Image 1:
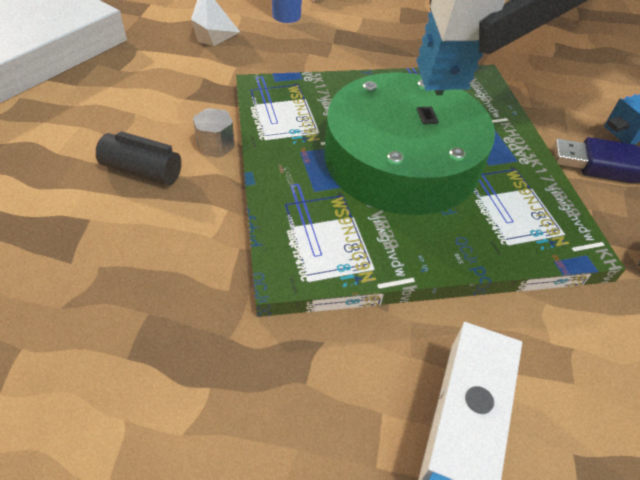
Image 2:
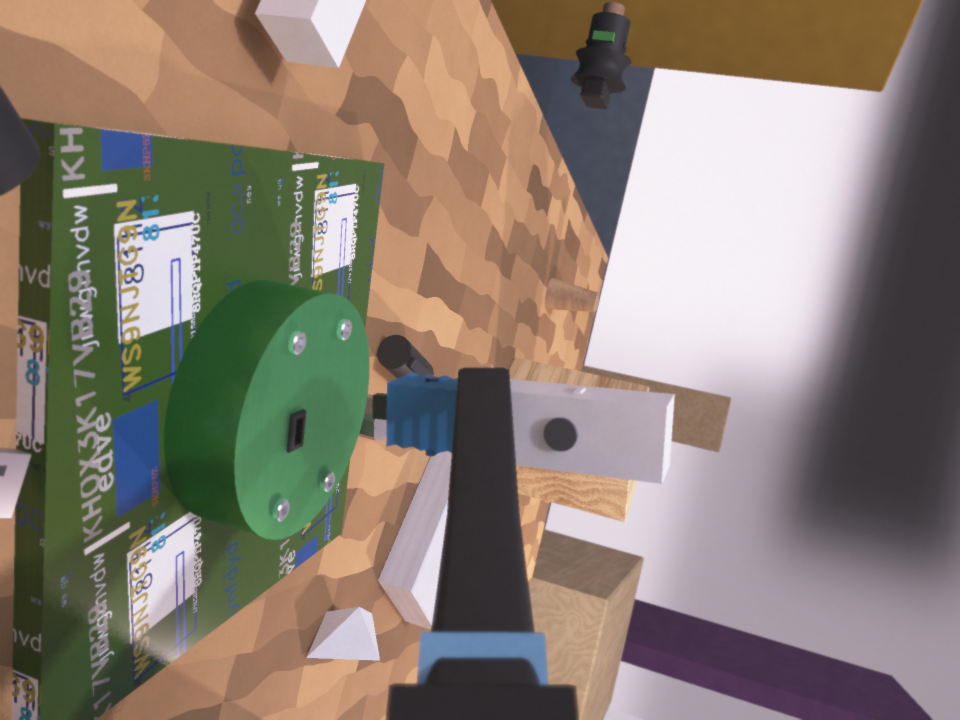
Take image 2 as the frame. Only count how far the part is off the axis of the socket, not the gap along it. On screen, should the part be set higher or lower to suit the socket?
lower
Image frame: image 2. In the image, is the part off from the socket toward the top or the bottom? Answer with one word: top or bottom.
top
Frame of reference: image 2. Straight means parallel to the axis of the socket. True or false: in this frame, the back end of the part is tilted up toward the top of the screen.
True
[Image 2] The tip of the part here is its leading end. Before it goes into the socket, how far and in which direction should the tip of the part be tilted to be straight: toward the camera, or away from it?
2° toward the camera
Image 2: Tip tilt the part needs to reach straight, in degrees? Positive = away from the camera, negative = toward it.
-2°
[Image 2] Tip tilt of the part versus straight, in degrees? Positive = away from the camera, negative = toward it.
+2°
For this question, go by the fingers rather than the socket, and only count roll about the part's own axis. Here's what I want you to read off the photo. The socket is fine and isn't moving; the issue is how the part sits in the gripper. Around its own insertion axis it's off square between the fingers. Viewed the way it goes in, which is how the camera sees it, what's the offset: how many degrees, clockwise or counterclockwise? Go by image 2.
26 degrees clockwise
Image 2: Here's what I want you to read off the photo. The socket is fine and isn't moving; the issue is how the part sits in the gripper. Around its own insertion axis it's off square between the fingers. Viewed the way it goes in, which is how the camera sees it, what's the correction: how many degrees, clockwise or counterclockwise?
26 degrees counterclockwise
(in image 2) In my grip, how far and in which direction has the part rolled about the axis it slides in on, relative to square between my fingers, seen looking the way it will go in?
26° clockwise
